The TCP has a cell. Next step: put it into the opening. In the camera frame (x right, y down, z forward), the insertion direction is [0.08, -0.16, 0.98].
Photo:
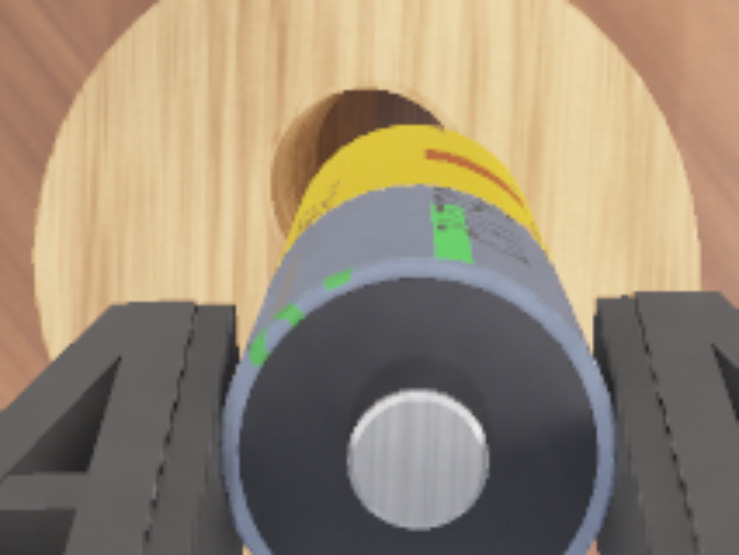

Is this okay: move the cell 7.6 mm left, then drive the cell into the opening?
Not yet. Swing the cell's tail end 4° left, pivoting on its tip. Then make that move, and push it straight in.
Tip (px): (414, 243)
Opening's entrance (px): (365, 187)
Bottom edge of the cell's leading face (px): (413, 359)
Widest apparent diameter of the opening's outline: 196 px
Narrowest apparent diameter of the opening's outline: 192 px
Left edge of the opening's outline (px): (268, 186)
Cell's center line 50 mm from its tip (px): (416, 384)
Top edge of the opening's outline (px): (365, 88)
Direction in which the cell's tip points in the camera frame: [0.00, -0.19, 0.98]
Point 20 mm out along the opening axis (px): (344, 208)
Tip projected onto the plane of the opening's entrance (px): (443, 190)
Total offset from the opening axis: 7.6 mm
